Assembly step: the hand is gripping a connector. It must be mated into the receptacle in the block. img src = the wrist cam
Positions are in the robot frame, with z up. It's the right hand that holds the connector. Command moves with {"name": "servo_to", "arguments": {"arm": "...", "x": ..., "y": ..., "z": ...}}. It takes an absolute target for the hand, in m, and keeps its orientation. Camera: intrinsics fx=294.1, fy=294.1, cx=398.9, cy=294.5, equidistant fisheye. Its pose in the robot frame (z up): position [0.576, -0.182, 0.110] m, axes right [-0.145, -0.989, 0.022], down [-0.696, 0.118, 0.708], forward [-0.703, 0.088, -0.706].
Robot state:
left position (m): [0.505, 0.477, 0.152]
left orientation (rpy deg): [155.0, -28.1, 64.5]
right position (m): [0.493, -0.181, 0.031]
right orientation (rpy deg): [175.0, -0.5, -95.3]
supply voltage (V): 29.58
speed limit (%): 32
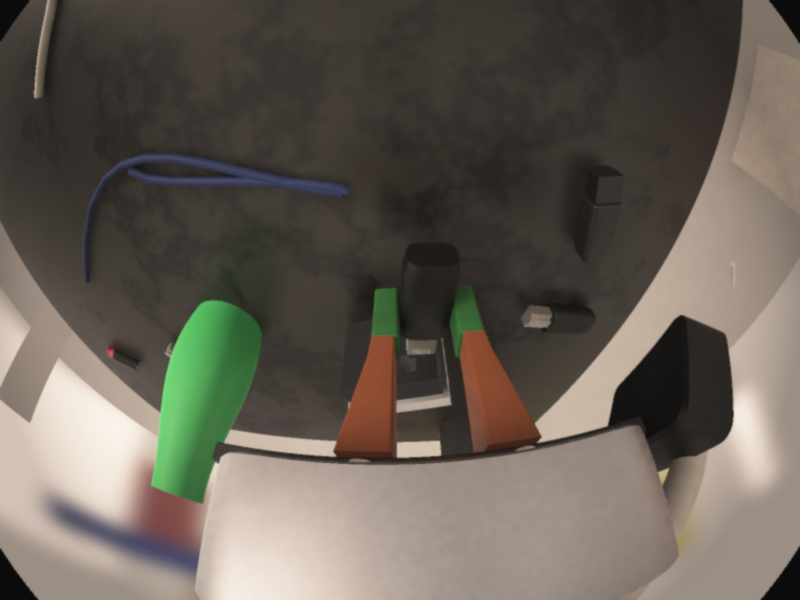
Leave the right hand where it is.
{"name": "servo_to", "arguments": {"arm": "right", "x": 0.493, "y": -0.181, "z": 0.031}}
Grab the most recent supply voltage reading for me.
29.58 V
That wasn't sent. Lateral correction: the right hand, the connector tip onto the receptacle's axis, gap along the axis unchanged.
{"name": "servo_to", "arguments": {"arm": "right", "x": 0.492, "y": -0.170, "z": 0.030}}
